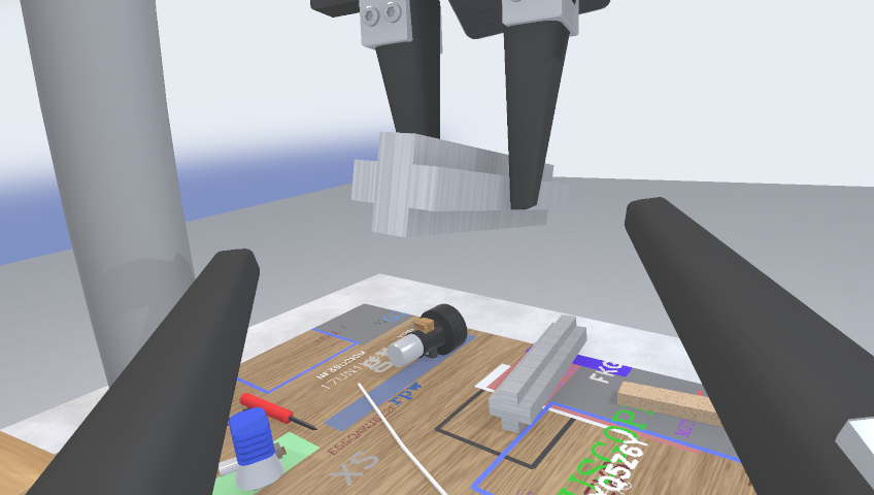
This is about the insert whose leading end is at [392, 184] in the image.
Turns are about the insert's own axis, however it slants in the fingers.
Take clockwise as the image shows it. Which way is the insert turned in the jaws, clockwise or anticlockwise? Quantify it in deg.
7° clockwise
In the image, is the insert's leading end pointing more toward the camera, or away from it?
toward
